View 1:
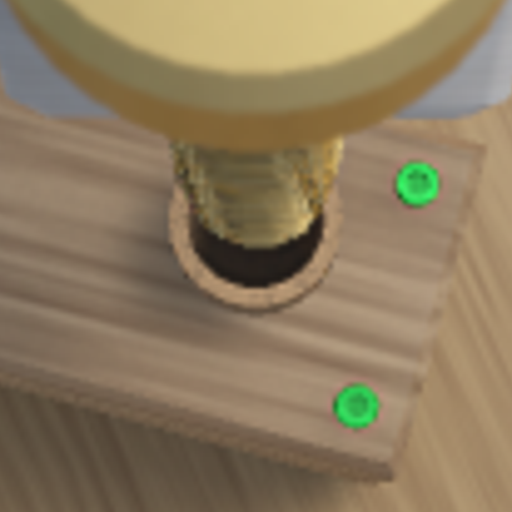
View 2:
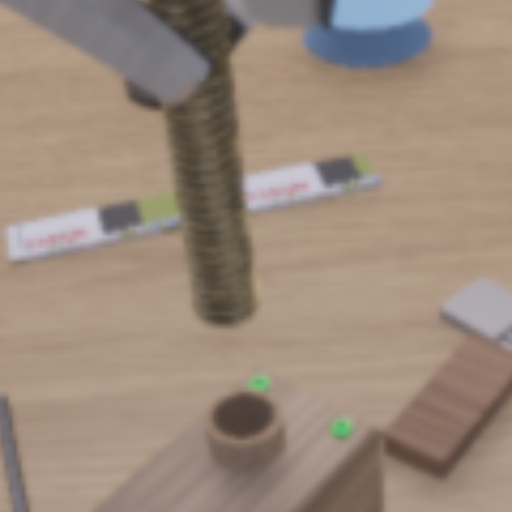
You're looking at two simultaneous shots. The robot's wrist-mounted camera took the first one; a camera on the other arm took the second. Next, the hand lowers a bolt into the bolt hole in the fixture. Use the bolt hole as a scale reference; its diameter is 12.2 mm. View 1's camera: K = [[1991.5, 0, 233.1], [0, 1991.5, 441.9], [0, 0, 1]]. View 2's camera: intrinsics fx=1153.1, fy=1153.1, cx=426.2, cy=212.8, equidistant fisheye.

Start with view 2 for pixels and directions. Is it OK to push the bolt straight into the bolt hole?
Yes. It's lined up and straight, so guide it straight in.
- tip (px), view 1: [256, 169]
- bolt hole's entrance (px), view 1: [255, 219]
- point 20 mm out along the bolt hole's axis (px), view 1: [255, 183]
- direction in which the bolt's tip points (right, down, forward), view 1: [0.01, 0.04, 1.00]
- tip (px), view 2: [227, 308]
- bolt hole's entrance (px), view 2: [243, 415]
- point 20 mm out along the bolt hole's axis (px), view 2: [231, 338]
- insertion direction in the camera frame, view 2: [0.00, 0.81, 0.59]
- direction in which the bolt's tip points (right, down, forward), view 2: [0.01, 0.81, 0.59]
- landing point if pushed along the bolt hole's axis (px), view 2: [243, 415]
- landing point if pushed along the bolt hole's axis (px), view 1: [256, 219]
